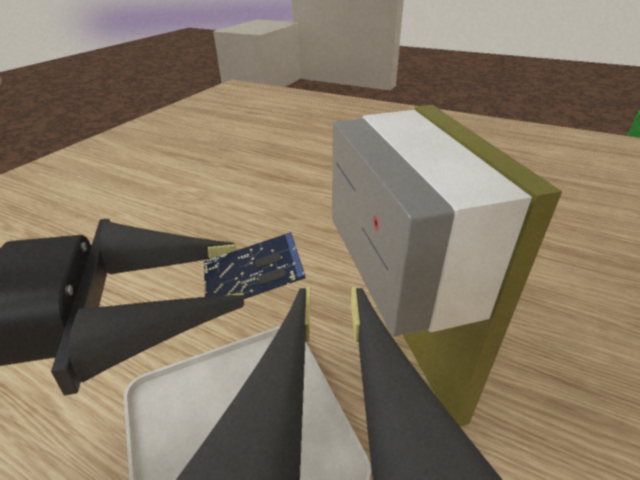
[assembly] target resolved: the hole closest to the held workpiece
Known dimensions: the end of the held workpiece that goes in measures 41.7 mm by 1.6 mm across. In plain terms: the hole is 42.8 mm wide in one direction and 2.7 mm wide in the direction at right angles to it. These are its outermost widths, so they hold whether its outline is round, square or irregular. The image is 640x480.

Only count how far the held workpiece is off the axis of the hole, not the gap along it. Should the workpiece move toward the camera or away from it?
away

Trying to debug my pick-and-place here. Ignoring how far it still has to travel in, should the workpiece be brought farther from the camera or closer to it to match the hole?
Farther

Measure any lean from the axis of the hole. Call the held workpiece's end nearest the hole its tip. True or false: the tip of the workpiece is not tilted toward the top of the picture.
False

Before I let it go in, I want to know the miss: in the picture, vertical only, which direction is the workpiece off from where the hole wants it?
Up

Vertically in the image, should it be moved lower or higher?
Lower

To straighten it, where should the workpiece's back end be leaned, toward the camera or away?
It should be leaned toward the camera.

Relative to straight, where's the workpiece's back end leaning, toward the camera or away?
It's leaning away from the camera.

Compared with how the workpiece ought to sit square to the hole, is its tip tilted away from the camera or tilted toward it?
Toward it
